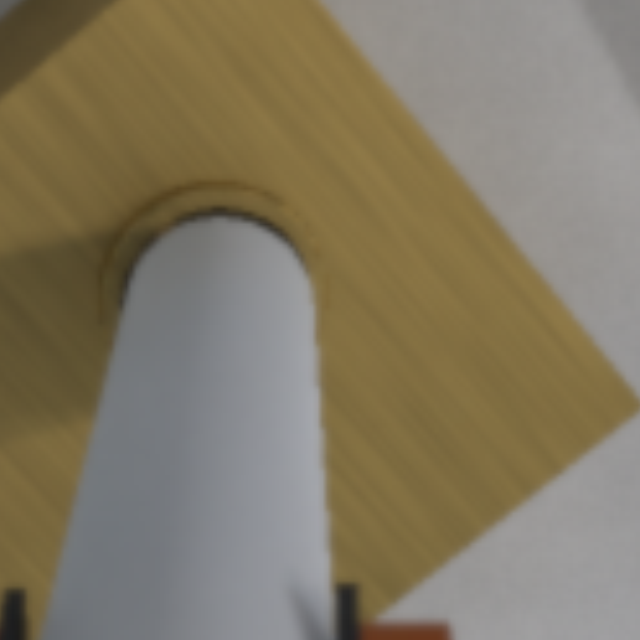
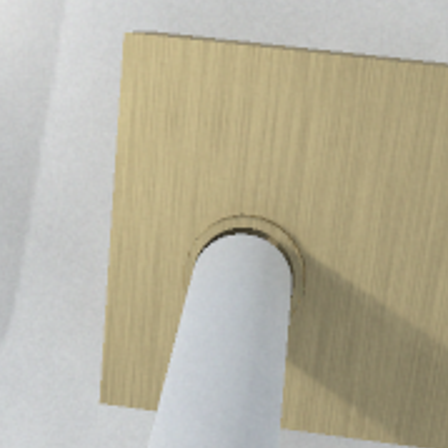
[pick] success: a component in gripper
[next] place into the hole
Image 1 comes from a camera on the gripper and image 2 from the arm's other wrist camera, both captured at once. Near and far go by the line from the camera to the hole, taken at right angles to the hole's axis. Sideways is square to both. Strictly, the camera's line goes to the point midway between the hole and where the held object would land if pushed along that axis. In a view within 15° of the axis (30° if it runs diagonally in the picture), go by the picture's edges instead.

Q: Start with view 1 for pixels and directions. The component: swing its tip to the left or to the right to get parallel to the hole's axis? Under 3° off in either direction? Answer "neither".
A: left
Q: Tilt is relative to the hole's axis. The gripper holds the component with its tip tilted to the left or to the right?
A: The tip is tilted to the right.
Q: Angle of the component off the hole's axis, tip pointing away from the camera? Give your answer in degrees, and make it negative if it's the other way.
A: 10
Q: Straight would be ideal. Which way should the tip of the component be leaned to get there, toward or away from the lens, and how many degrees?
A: Toward the lens, 10°
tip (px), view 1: [219, 310]
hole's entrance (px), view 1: [215, 300]
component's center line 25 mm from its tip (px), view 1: [213, 374]
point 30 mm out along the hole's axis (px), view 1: [269, 411]
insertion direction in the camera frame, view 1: [-0.12, -0.38, 0.92]
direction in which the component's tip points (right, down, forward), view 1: [0.06, -0.28, 0.96]
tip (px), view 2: [241, 282]
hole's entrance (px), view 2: [243, 279]
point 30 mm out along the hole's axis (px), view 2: [221, 314]
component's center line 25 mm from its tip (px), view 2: [231, 341]
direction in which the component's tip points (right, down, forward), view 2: [0.09, -0.55, 0.83]
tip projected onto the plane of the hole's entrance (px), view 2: [243, 279]
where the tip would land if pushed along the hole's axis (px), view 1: [215, 300]
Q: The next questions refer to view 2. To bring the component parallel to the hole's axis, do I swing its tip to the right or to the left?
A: right
